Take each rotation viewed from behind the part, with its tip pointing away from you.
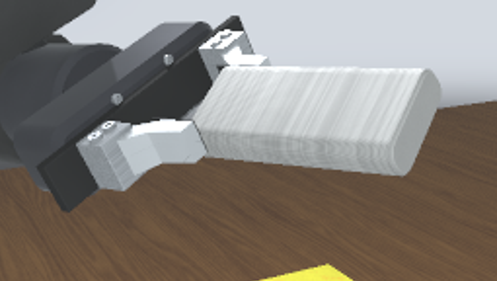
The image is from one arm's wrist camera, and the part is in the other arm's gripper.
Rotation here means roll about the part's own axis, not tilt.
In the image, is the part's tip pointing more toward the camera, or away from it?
Toward

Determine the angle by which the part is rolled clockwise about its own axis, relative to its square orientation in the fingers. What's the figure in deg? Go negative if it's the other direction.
19

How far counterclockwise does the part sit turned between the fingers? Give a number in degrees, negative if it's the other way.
-19
